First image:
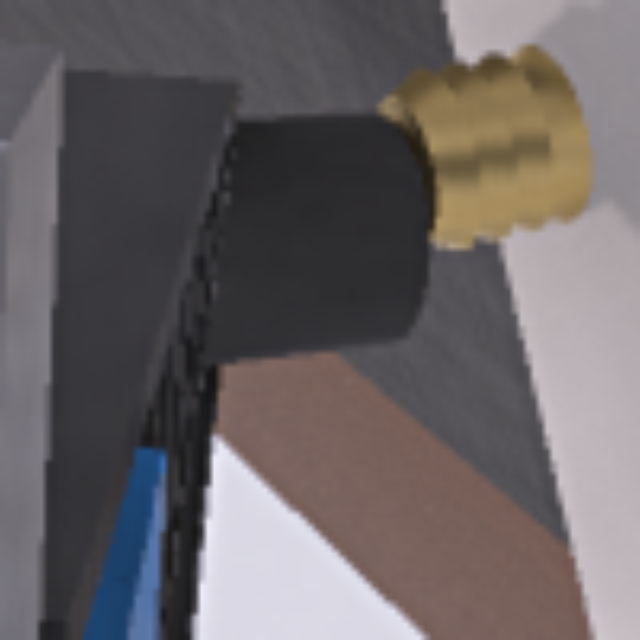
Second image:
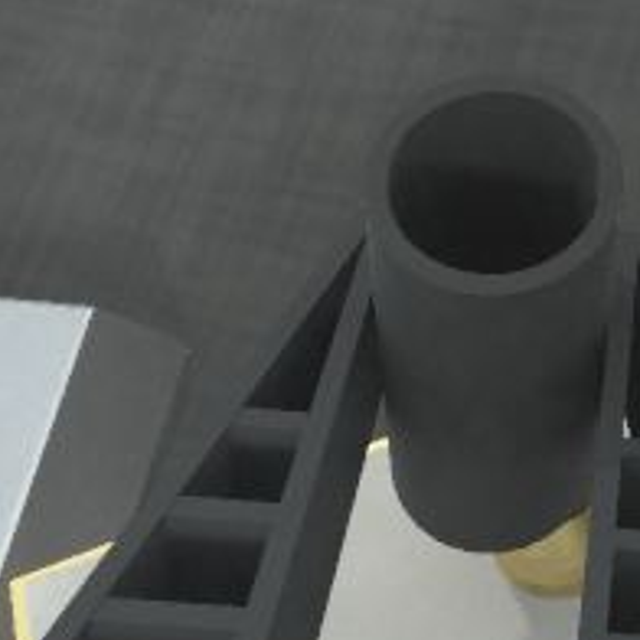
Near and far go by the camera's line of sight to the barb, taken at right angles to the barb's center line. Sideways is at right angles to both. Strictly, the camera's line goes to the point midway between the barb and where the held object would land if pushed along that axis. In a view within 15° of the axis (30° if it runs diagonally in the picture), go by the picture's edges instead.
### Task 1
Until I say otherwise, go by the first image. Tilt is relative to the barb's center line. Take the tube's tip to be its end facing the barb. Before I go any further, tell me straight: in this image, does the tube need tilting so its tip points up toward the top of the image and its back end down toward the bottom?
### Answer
Yes
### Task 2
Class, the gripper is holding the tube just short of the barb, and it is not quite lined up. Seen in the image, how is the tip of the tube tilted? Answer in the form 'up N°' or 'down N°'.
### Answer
down 8°
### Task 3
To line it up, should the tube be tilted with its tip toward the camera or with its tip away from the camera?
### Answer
Tilt it 4° with its tip toward the camera.
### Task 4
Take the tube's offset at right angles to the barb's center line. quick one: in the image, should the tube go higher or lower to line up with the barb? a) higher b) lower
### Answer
a
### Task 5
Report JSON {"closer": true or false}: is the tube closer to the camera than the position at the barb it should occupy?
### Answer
{"closer": false}
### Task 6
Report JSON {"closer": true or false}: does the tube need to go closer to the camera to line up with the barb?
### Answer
{"closer": true}
